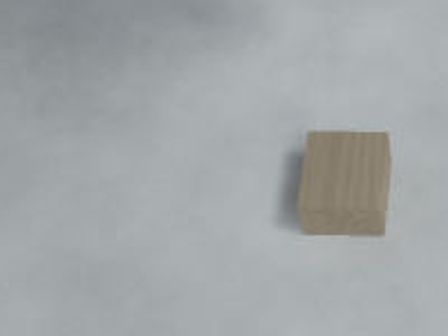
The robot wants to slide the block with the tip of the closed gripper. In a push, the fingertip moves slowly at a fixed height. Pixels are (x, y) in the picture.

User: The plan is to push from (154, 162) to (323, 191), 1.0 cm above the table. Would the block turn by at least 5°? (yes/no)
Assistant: yes
